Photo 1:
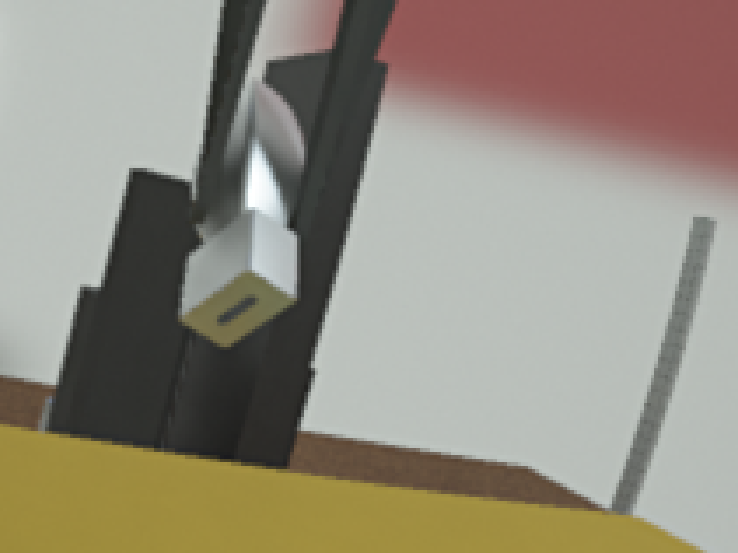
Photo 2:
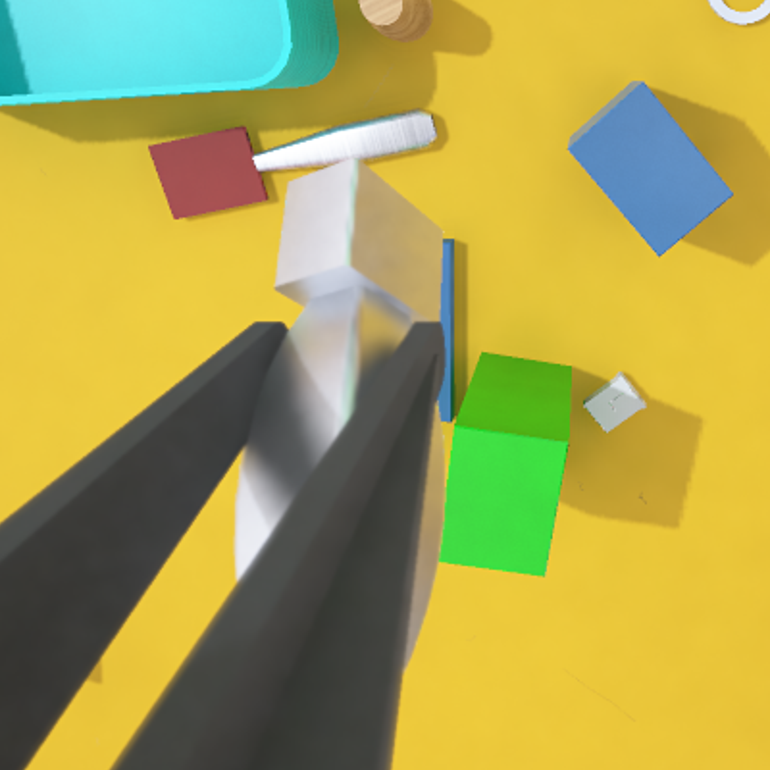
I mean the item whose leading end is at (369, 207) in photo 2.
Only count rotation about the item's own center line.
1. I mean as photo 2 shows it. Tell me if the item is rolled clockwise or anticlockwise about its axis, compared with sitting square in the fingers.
Anticlockwise
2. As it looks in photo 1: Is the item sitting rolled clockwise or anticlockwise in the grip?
Clockwise
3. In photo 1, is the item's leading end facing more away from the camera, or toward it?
Toward
